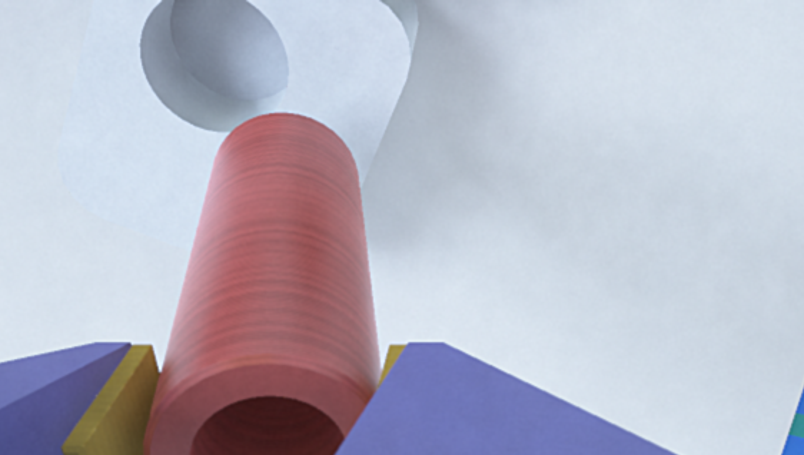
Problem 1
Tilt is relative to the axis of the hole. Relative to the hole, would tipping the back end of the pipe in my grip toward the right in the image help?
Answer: No
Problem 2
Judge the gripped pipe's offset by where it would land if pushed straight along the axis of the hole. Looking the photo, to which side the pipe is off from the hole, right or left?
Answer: Right
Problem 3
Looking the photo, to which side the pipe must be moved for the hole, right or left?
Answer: Left
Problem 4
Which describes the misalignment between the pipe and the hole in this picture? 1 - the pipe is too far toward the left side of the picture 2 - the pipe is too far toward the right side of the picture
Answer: 2
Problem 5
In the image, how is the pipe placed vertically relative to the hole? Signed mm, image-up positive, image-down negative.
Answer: -16.2 mm
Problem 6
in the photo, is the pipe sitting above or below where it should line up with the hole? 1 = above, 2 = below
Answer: 2
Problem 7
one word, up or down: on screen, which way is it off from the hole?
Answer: down
